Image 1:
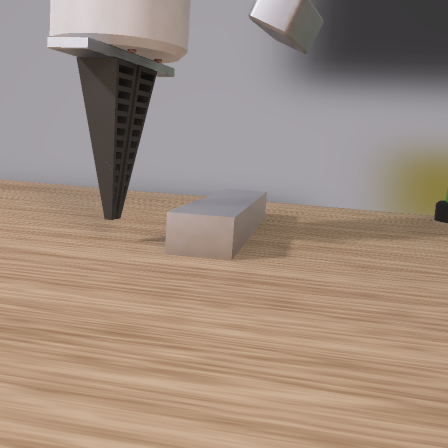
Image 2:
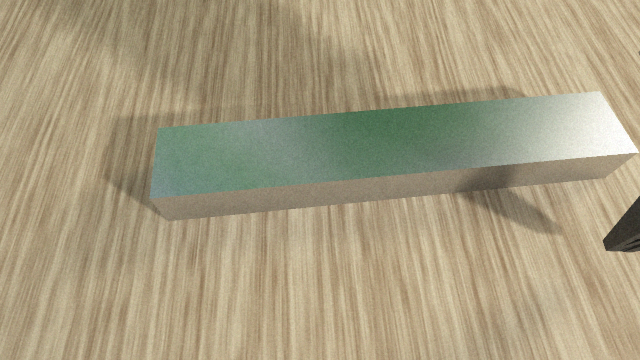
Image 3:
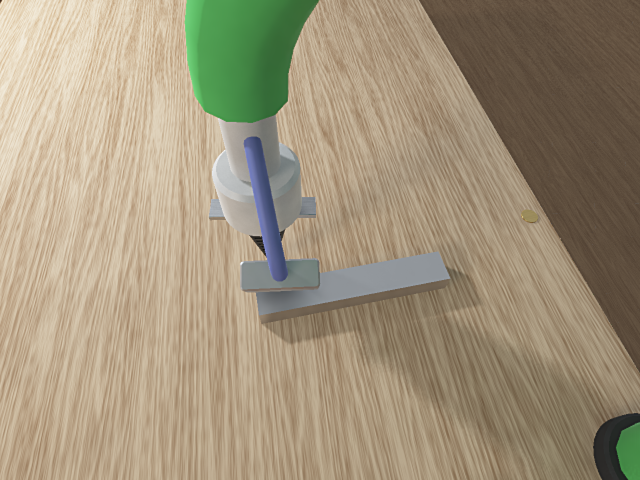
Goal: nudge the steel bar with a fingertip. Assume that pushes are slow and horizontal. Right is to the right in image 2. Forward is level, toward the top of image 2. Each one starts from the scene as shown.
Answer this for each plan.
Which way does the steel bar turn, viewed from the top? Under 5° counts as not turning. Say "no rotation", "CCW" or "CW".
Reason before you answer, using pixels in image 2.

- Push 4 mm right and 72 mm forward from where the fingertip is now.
Center of mass: (391, 154)
Path: (617, 246) to (572, 116)
Looking along the push, its line passes 96 mm right of the center of mass.
Pushing on the right turns it counterclockwise.
Answer: CCW

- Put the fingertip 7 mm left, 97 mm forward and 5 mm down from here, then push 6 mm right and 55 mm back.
Center of mass: (391, 154)
Path: (532, 87) to (574, 168)
Looking along the push, its line passes 91 mm left of the center of mass.
Pushing on the left turns it clockwise.
Answer: CW

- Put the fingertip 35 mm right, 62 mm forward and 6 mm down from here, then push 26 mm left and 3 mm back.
Center of mass: (391, 154)
Path: (628, 138) to (582, 142)
Looking along the push, its line passes 1 mm left of the center of mass.
That leaves almost no lever to turn it.
Answer: no rotation

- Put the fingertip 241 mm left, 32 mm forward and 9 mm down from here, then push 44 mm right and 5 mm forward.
Center of mass: (391, 154)
Path: (90, 188) to (182, 180)
The line of the push goes through the center of mass.
That leaves almost no lever to turn it.
Answer: no rotation
